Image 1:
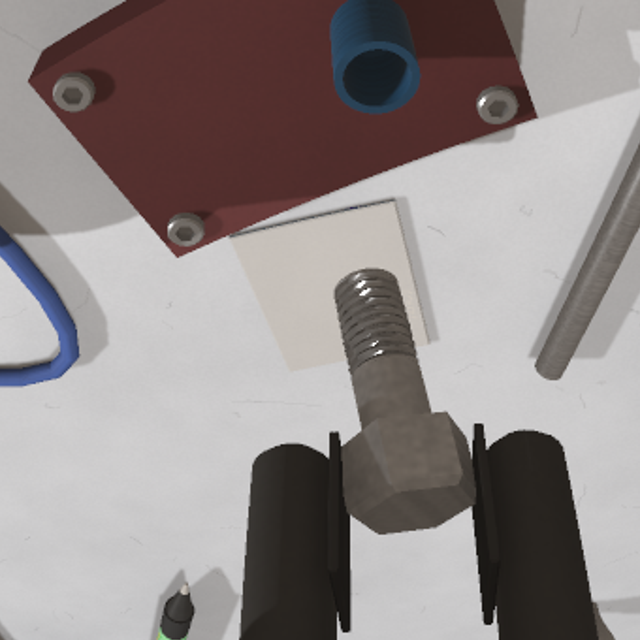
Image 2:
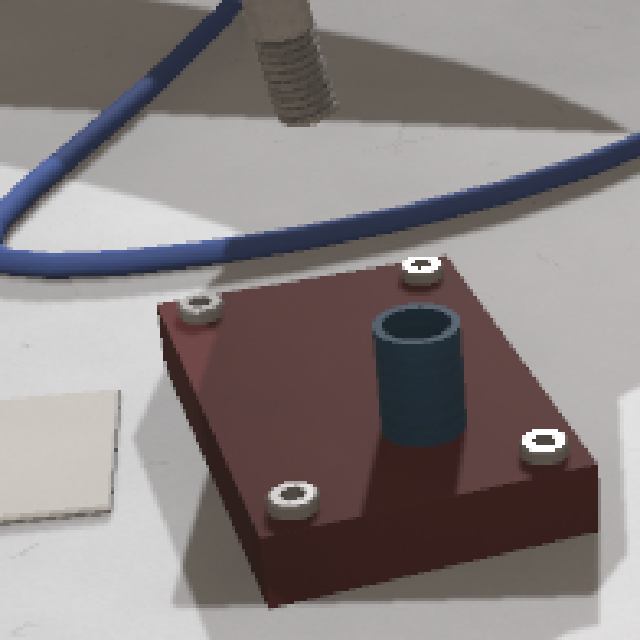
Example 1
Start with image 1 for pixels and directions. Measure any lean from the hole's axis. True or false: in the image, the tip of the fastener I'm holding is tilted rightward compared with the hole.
False
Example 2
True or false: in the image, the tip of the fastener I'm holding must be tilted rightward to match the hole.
True
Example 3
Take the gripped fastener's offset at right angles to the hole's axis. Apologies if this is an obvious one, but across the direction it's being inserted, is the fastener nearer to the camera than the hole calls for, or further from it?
further
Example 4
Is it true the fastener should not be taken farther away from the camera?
Yes
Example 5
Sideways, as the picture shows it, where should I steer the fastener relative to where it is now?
Further right
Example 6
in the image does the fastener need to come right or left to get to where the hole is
right
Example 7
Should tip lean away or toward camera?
away
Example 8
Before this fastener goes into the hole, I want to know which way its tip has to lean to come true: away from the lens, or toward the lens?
Away from the lens
